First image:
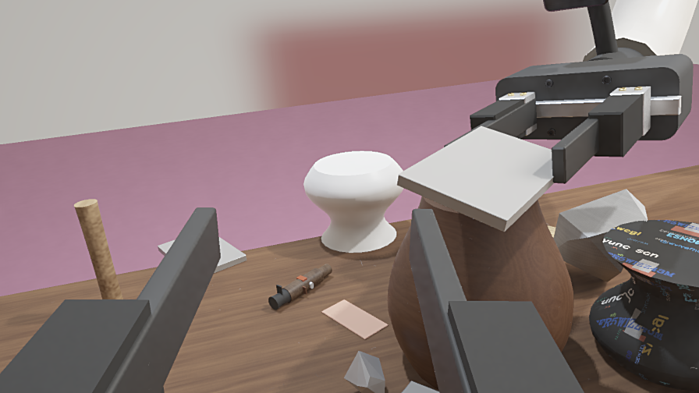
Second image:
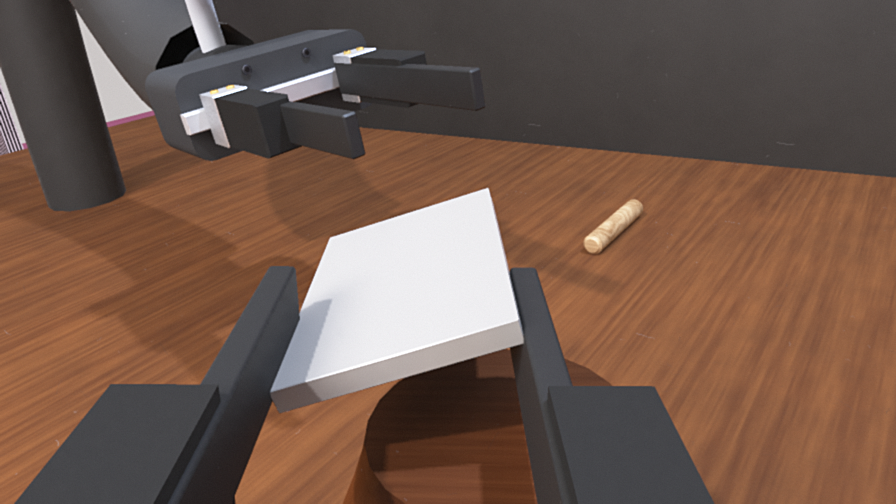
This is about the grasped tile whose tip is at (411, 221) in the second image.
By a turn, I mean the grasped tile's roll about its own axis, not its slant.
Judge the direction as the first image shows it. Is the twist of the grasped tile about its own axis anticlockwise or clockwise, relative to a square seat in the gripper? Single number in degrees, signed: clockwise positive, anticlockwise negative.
19
